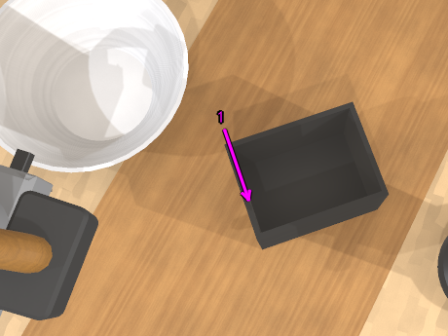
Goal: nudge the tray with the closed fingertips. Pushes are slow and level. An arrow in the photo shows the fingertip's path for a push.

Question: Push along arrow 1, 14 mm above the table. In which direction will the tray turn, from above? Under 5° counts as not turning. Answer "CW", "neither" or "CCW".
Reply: CCW
